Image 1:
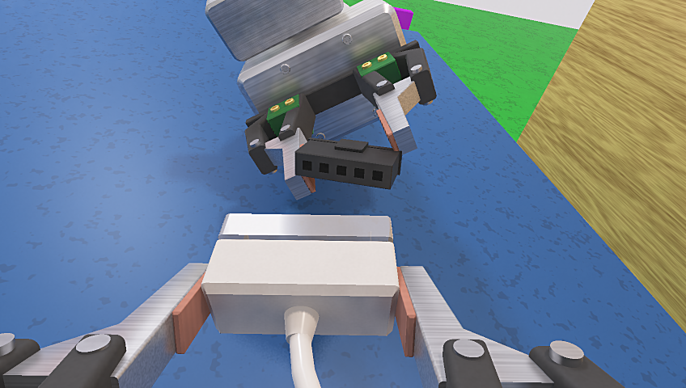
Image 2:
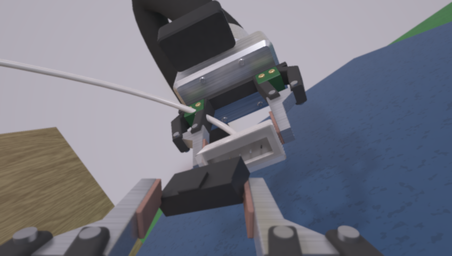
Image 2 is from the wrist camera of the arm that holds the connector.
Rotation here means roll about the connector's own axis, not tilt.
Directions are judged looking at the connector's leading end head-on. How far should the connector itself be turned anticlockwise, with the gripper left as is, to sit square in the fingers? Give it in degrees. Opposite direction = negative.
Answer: 28
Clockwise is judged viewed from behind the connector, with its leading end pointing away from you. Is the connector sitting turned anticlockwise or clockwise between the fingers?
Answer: anticlockwise
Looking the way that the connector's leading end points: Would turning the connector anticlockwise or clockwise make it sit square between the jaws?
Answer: clockwise
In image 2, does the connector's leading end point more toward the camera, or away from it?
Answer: away
